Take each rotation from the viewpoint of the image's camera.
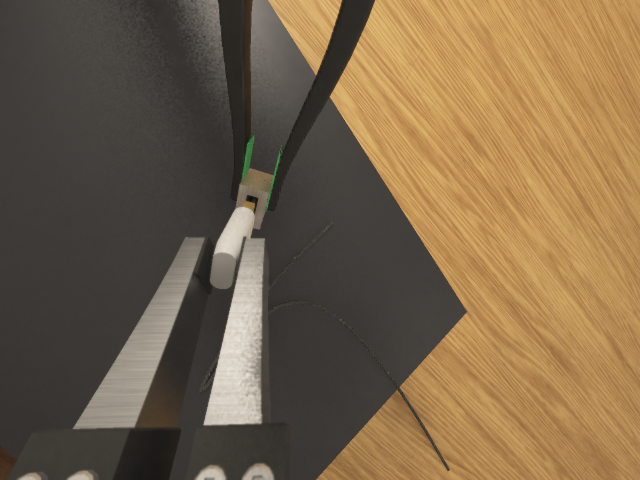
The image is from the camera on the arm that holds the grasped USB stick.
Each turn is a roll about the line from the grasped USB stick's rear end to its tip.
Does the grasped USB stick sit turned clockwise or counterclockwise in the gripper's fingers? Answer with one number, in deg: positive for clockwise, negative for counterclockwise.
16
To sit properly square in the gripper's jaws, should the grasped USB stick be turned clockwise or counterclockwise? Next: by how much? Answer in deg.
Counterclockwise, 16°
